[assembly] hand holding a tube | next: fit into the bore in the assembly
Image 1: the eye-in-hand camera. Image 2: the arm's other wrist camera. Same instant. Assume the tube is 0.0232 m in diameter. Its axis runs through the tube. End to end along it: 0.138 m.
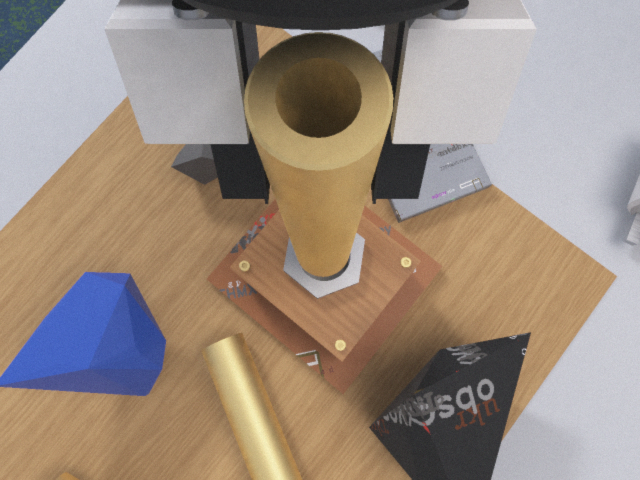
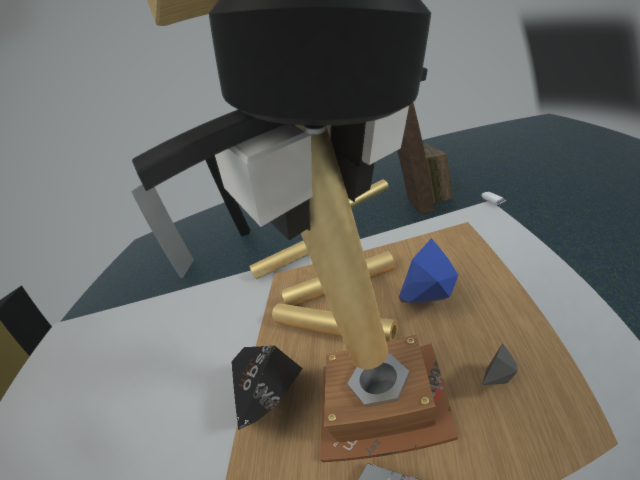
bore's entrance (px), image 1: (324, 254)
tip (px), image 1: (322, 249)
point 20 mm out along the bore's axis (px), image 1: (324, 247)
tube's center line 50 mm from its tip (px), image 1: (322, 224)
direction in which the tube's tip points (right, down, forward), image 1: [0.01, 0.19, 0.98]
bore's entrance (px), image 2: (378, 377)
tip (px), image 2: (369, 353)
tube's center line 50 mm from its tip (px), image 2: (350, 294)
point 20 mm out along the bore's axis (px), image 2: (372, 361)
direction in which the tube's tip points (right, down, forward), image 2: [0.30, 0.84, 0.46]
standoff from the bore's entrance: 27 mm
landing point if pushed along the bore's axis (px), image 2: (376, 375)
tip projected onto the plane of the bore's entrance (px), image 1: (322, 258)
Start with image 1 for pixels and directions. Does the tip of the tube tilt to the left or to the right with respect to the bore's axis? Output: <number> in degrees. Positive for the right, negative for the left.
+0.6
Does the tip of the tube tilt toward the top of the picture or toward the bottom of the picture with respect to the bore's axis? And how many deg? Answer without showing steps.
down, 0.6°
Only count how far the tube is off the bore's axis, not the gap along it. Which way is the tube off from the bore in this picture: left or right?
left
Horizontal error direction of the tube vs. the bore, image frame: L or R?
L
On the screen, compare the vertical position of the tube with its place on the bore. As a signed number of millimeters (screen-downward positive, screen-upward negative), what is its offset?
+2 mm
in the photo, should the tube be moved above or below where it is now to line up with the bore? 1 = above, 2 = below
1
